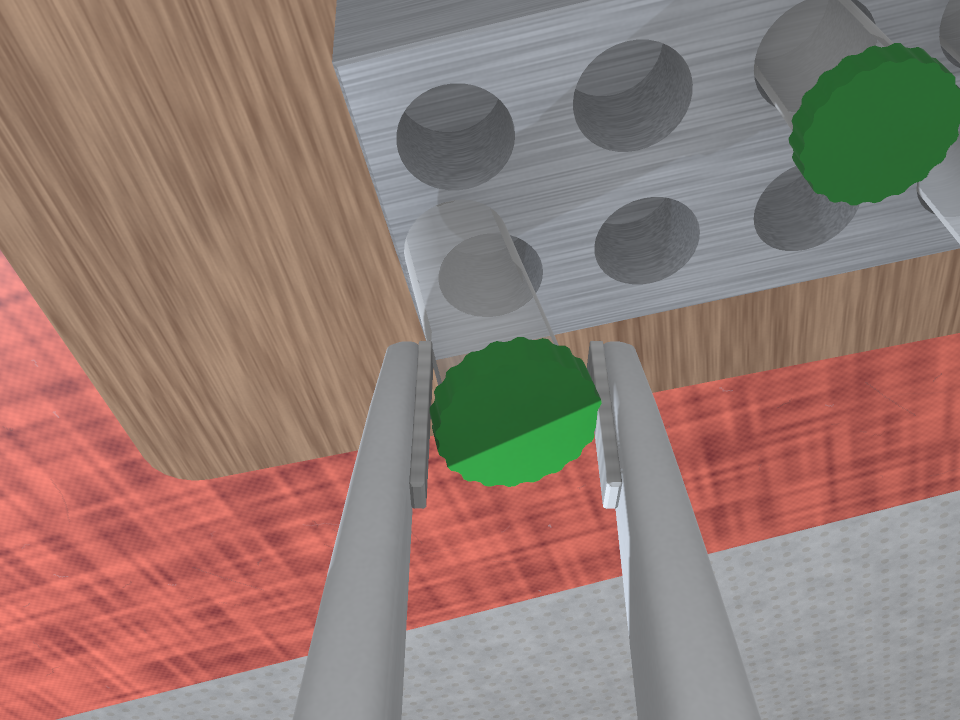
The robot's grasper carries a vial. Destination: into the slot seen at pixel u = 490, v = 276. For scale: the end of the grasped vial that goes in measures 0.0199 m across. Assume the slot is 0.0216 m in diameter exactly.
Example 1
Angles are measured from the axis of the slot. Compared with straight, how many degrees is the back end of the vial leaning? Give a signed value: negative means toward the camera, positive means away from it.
-3°

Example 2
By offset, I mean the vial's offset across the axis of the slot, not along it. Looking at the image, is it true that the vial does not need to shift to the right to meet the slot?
No

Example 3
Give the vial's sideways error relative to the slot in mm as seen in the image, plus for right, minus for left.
-5.9 mm

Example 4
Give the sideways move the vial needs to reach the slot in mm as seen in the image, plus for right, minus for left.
+5.9 mm

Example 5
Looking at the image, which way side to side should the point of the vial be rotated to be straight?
Right

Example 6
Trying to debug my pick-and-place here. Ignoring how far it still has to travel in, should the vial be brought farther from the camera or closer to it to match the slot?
Farther

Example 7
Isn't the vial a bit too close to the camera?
Yes
